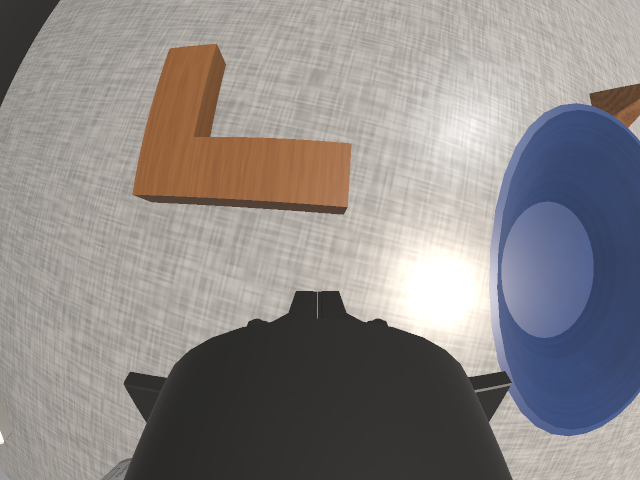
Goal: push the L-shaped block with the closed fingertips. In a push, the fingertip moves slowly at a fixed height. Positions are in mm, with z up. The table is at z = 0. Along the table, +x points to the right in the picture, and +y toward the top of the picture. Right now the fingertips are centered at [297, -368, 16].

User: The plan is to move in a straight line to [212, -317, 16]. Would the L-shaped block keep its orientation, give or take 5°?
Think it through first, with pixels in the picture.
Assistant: The push goes from [317, 300] to [145, 189].
In the picture, it goes mostly left.
The center of mass is at [218, 143]. Projected to the push's height, it's at [214, 139].
The push's line passes below the center of mass.
Pushing left, below the center of mass, turns it clockwise.
Answer: No
